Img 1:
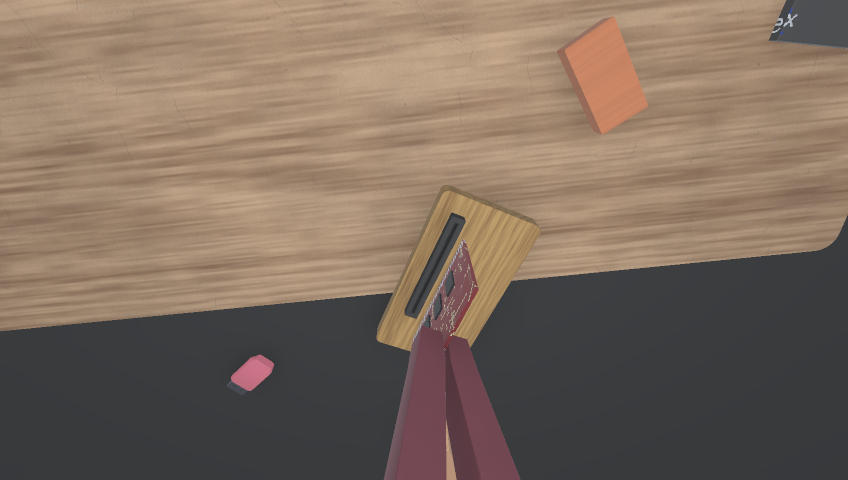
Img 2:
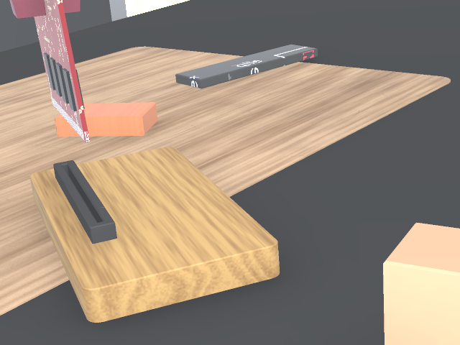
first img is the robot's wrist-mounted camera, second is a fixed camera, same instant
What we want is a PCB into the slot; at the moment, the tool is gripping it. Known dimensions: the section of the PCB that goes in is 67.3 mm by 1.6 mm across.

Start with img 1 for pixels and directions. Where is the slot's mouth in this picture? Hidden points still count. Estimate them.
[433, 271]
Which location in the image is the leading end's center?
[437, 293]
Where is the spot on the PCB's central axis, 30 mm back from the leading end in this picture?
[439, 327]
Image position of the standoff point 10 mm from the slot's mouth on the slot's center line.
[433, 280]
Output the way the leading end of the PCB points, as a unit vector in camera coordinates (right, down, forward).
[0.00, -0.39, 0.92]
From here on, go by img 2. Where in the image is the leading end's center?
[69, 121]
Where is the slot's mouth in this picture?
[80, 189]
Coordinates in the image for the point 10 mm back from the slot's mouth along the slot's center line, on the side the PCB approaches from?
[76, 164]
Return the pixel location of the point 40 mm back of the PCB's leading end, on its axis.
[47, 12]
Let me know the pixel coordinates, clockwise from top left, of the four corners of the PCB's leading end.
[53, 106], [57, 105], [89, 140], [84, 141]
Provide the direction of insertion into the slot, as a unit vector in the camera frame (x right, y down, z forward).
[0.08, 0.93, 0.35]
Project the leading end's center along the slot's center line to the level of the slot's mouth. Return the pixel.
[79, 187]
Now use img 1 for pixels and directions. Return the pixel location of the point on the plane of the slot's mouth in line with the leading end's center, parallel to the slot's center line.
[434, 268]
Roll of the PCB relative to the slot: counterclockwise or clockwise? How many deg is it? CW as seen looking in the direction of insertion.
0.0 degrees
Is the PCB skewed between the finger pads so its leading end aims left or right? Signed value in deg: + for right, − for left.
3.6
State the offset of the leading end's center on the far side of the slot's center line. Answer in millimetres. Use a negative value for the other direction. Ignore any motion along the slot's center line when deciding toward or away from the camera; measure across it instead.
-2
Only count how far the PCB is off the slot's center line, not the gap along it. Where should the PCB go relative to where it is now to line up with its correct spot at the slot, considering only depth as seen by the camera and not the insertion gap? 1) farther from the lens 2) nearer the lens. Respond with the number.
1
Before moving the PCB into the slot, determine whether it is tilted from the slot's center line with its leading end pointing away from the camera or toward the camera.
Away
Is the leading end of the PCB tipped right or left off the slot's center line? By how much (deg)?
Right, 0.9 degrees
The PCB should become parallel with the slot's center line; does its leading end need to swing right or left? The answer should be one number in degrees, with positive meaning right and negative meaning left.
-0.9
